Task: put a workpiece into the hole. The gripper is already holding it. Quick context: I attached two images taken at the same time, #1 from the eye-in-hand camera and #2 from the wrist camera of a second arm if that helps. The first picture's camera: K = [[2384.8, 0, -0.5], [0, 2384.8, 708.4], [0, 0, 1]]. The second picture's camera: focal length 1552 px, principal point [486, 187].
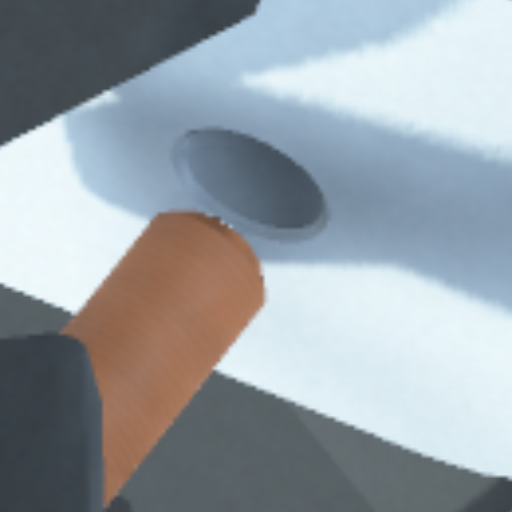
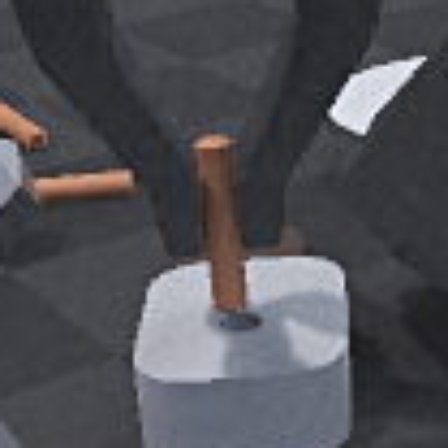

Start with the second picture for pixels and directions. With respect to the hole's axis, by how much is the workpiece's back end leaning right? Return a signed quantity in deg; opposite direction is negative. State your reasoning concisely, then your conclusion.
Tip at [231, 309]
30 mm back along its center line: [214, 156]
If it were straight, that would be at [217, 164]
The difference has a component of 2.0 px left
At about 5.4 px/mm, that's 2.0 / 5.4 = 0.4 mm
Its back end leans asin(0.4 / 30) = 1° that way, so its tip points right
=> -1
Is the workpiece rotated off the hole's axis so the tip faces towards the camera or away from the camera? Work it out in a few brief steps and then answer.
If it were straight, the workpiece would be seen about 64° from end-on
It's seen about 74° from end-on
Its back end leans 74 - 64 = 10° away from the camera, so its tip points towards the camera
=> Towards
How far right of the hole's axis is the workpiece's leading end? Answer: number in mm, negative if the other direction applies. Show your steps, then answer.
Tip at [231, 309], hole at [241, 321]
Gap along the axis ≈ 2.6 mm
Pushed straight in, it lands at [232, 321]
Its miss has a component of 8.7 px left
Scale that way ≈ 5.22 px/mm
Offset = 8.7 / 5.22 = 1.7 mm
=> -1.7
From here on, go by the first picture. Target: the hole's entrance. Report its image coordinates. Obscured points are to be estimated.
[249, 186]
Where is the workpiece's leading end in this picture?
[221, 246]
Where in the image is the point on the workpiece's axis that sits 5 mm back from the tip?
[160, 321]
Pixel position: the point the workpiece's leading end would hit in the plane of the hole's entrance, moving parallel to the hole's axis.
[243, 203]
